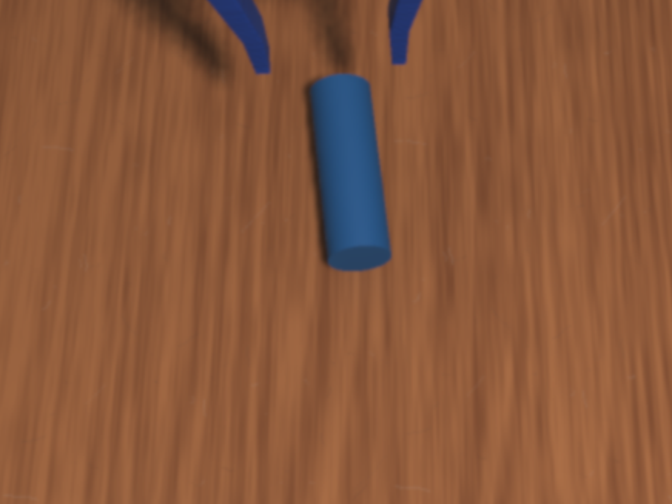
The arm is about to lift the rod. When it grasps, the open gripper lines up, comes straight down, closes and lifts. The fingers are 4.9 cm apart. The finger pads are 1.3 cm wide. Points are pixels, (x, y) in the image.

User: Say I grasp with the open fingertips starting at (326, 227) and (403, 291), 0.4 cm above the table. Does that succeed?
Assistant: No.
